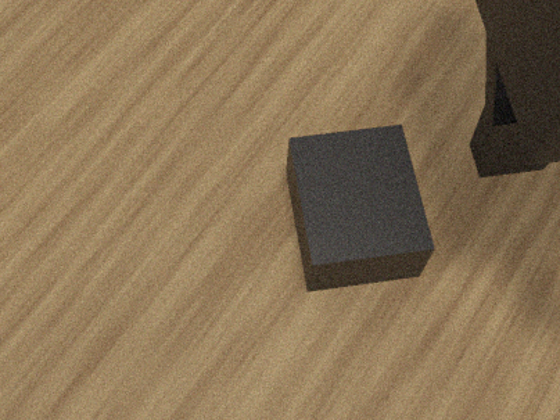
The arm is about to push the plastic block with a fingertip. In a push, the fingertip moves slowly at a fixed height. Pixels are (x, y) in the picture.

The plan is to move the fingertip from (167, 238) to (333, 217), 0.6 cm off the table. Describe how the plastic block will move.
It slides along with almost no turn.
